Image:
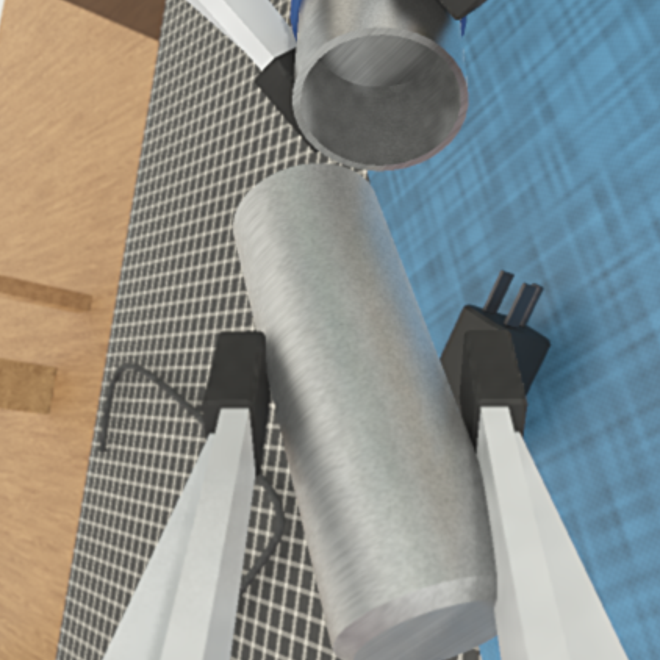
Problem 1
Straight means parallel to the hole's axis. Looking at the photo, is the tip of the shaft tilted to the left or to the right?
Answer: To the left.
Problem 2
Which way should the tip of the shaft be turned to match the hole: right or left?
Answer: Right
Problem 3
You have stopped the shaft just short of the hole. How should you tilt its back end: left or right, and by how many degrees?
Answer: Left, 15°
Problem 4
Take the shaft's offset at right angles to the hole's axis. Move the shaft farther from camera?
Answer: No
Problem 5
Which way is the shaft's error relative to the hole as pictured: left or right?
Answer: Left
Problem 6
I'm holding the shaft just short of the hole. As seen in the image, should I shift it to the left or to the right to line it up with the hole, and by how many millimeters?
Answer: To the right, 11.9 mm
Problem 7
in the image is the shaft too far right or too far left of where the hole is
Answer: too far left
